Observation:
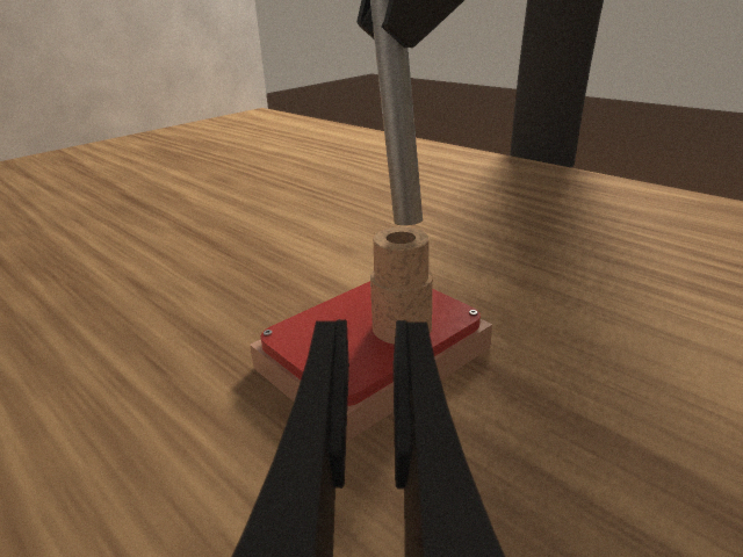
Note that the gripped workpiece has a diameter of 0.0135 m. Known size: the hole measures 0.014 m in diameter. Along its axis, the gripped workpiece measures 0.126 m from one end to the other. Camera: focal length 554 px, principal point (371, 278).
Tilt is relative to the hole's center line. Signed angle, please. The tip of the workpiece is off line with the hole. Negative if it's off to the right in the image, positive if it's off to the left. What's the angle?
-5°

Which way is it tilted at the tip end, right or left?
right

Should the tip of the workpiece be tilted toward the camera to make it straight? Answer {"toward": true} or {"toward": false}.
{"toward": false}

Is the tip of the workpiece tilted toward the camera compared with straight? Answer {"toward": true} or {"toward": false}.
{"toward": true}

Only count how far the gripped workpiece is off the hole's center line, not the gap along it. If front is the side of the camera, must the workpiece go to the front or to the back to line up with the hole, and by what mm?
To the front, 2 mm.

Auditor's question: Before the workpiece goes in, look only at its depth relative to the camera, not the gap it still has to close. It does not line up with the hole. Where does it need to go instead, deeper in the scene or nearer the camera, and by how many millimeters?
Nearer the camera, 2 mm

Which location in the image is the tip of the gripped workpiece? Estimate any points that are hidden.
(408, 221)

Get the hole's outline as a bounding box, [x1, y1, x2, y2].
[386, 231, 415, 243]

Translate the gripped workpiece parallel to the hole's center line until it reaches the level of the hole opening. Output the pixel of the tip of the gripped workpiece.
(408, 235)
